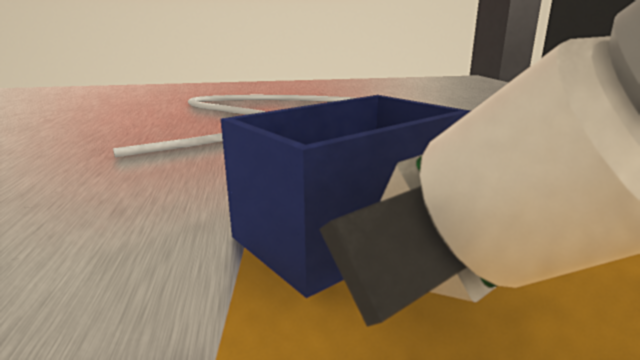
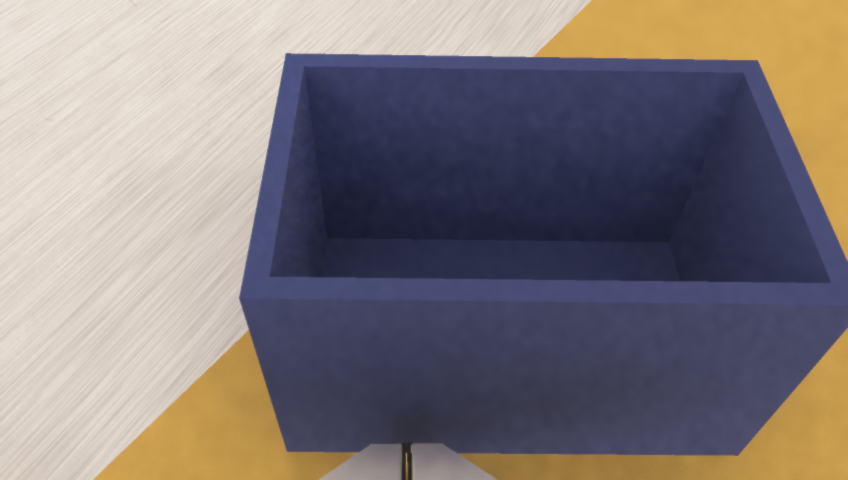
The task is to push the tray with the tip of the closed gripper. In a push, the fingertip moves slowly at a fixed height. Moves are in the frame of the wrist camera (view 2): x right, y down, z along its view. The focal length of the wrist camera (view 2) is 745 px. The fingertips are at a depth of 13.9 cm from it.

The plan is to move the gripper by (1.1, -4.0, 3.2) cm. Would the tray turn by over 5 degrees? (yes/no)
yes
